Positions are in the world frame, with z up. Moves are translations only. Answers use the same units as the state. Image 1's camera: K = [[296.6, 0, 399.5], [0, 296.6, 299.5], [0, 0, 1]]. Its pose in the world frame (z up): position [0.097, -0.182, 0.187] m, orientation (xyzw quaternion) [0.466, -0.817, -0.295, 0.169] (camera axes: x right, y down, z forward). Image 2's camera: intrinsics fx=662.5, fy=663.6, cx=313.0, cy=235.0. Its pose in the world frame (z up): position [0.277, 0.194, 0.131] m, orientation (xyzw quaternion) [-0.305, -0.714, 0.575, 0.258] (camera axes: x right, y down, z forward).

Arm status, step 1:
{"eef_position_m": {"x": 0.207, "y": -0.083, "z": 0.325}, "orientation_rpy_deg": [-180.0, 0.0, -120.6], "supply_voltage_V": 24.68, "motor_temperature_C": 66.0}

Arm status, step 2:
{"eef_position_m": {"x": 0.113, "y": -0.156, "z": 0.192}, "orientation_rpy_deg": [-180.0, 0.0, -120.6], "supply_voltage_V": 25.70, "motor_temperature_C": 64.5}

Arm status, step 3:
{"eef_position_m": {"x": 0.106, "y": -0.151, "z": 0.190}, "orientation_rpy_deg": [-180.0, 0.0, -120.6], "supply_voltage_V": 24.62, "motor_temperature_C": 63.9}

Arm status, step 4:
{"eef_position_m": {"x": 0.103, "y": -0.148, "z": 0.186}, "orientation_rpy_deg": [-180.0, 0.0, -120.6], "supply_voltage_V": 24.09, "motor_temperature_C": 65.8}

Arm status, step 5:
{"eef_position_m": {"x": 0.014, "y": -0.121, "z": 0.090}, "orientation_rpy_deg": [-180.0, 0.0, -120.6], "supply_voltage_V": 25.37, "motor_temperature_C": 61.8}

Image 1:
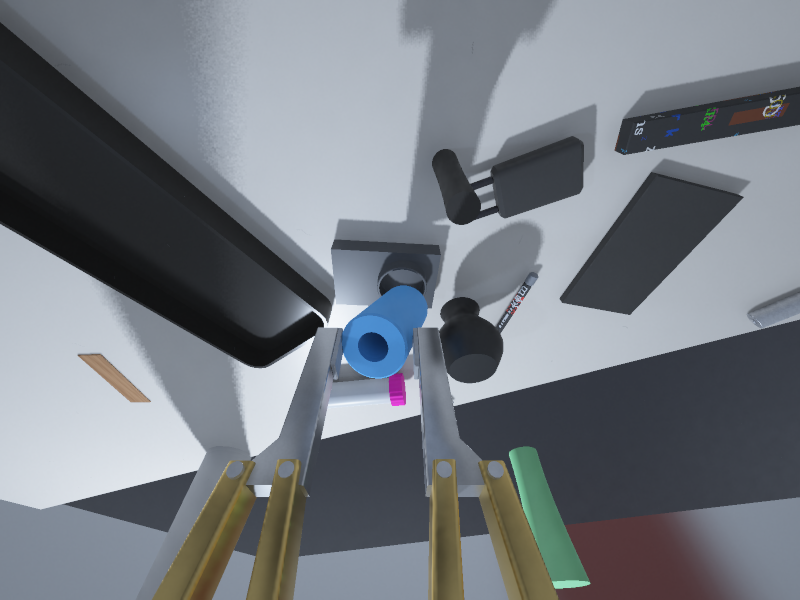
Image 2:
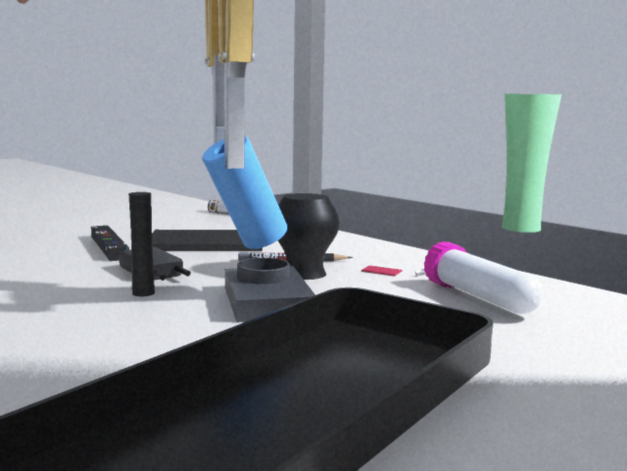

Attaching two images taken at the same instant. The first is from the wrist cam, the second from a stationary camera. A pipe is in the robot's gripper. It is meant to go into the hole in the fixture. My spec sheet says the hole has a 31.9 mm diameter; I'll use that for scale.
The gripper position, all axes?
{"x": 0.014, "y": -0.121, "z": 0.090}

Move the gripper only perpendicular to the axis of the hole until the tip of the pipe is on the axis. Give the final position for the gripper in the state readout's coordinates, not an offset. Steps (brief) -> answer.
Now at {"x": 0.014, "y": -0.121, "z": 0.090}
Move by {"x": 0.002, "y": 0.000, "z": 0.000}
x: 0.014 + 0.002 = 0.016
y: -0.121 + 0.000 = -0.121
z: 0.090 + 0.000 = 0.090
=> {"x": 0.016, "y": -0.121, "z": 0.090}

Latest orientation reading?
[-180.0, 0.0, -120.6]

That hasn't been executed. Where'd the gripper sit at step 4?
{"x": 0.103, "y": -0.148, "z": 0.186}

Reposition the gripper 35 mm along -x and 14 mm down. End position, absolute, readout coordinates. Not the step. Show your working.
Now at {"x": 0.014, "y": -0.121, "z": 0.090}
Move by {"x": -0.035, "y": 0.000, "z": -0.014}
x: 0.014 - 0.035 = -0.021
y: -0.121 + 0.000 = -0.121
z: 0.090 - 0.014 = 0.076
=> {"x": -0.021, "y": -0.121, "z": 0.076}
